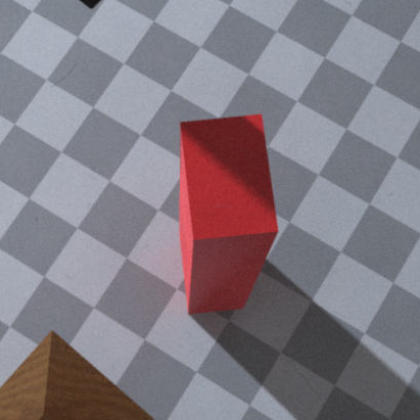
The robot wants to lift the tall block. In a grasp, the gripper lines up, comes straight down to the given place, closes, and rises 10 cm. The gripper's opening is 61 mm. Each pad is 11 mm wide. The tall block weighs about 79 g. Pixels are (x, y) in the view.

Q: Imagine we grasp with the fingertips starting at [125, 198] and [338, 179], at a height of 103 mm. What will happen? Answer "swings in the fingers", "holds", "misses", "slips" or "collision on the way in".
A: holds
